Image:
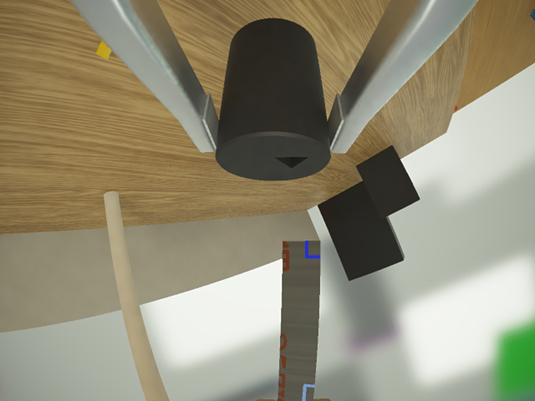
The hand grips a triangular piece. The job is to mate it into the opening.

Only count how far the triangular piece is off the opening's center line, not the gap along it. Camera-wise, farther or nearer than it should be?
Nearer
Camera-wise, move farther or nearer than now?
Farther
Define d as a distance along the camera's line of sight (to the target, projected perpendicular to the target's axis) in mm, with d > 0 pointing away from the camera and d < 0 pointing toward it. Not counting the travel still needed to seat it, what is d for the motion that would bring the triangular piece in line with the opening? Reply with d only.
7.7
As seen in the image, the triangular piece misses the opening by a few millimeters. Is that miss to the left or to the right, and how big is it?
To the right, 3.6 mm
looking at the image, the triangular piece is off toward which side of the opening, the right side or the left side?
the right side
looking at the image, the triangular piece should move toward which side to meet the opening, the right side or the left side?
the left side
